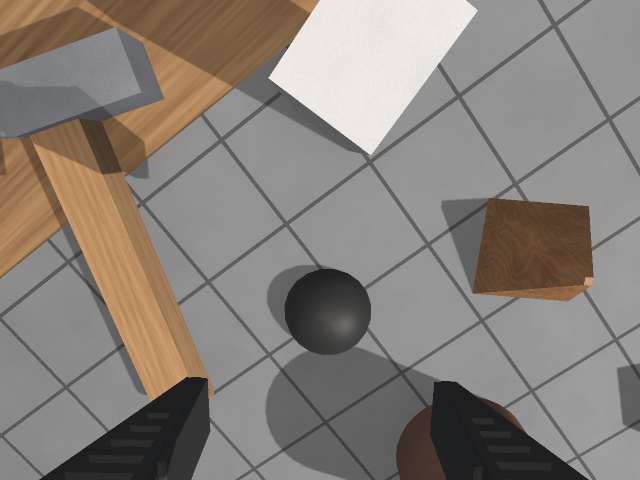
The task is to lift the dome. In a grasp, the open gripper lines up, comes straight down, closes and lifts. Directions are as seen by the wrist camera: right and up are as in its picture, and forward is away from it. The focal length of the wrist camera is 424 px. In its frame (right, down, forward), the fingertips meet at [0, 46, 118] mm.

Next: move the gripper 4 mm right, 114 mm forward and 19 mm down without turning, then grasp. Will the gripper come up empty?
Yes.

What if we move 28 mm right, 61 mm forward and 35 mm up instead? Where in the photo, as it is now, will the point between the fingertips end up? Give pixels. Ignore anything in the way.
[387, 266]

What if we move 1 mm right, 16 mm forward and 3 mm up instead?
[324, 378]

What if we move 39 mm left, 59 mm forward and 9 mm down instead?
[226, 373]

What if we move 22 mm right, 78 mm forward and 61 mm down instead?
[367, 471]
